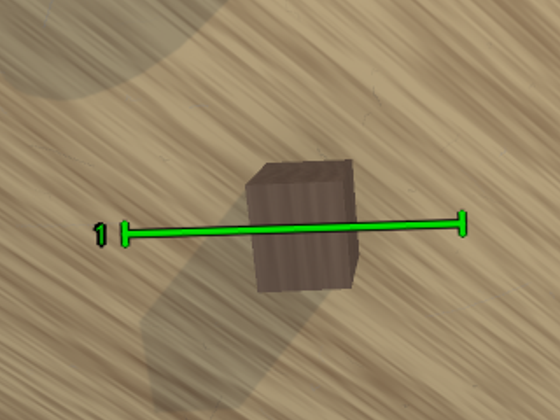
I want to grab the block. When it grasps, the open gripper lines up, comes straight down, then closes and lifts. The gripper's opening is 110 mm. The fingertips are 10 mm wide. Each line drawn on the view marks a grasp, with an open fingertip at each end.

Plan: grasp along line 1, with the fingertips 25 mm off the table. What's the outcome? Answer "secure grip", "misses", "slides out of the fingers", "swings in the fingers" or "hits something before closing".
secure grip
